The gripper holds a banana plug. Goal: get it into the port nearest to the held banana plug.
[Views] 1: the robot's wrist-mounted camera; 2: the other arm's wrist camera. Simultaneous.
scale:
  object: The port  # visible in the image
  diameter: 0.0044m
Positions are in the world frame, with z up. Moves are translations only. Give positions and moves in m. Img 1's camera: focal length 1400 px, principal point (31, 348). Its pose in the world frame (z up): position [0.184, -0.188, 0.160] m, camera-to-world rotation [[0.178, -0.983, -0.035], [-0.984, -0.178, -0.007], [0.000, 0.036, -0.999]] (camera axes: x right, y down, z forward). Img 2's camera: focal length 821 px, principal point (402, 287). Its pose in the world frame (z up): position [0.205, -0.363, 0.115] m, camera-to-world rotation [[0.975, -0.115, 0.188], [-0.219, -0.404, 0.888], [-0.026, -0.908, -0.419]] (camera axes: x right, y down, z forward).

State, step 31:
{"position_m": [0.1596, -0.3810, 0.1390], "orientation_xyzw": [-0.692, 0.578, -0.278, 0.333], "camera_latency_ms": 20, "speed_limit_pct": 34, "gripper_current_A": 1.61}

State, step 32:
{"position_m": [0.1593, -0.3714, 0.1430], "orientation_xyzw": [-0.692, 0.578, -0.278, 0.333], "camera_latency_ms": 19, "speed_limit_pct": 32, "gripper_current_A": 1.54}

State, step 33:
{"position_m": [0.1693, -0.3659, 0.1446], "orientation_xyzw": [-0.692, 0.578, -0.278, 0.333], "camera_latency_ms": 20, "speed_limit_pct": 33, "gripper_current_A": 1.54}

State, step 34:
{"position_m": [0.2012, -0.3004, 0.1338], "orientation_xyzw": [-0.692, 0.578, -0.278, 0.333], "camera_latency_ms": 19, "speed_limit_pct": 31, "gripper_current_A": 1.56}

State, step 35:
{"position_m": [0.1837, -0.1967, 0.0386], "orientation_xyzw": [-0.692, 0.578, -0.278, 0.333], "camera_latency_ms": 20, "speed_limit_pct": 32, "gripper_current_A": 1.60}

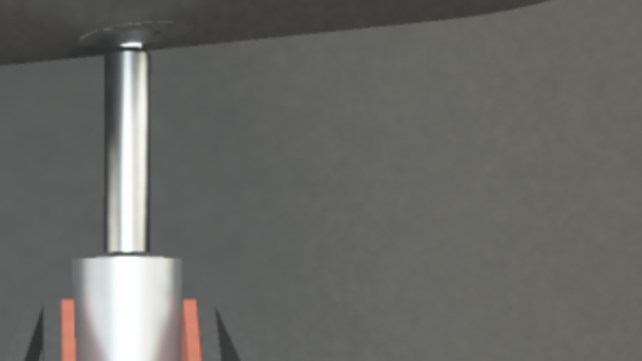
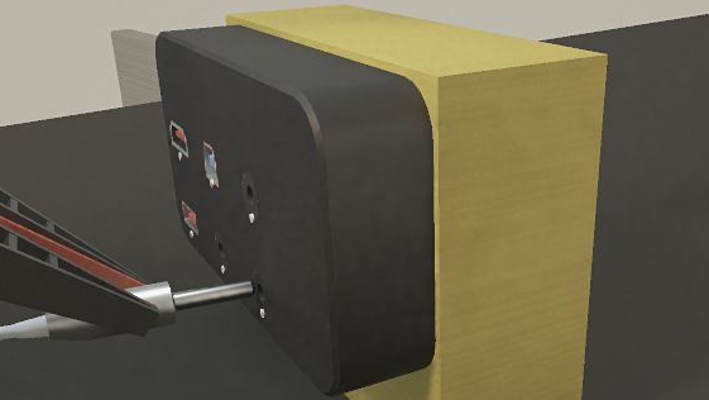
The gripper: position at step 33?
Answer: [0.1693, -0.3659, 0.1446]
